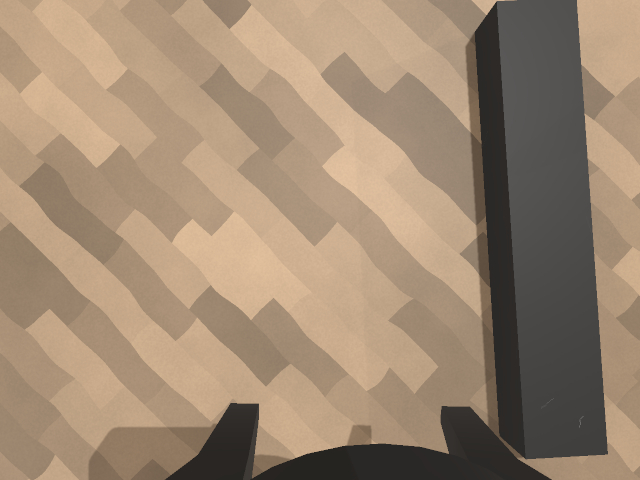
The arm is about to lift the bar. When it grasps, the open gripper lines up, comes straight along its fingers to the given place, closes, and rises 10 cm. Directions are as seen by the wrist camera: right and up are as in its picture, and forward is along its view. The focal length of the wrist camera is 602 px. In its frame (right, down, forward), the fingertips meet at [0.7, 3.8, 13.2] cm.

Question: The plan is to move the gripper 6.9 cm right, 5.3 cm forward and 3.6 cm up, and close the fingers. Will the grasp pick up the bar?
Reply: No

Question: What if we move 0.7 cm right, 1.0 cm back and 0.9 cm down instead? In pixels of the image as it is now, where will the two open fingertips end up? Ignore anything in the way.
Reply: [289, 470] and [486, 472]

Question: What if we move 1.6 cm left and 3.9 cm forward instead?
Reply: [217, 371] and [358, 373]

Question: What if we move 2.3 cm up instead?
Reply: [258, 305] and [440, 309]

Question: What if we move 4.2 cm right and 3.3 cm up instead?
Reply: [451, 260] and [632, 264]

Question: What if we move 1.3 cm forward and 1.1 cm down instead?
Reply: [264, 442] and [429, 444]

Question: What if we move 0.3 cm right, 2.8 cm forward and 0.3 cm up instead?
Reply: [280, 370] and [431, 372]

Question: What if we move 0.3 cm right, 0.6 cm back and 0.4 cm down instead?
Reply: [271, 435] and [461, 437]

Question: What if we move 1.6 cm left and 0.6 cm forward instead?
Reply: [192, 402] and [366, 405]
